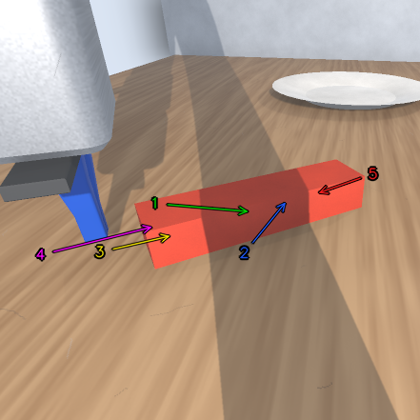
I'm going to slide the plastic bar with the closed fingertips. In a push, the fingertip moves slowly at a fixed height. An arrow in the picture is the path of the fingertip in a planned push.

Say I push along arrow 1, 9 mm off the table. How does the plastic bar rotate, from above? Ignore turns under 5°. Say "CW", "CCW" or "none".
CCW
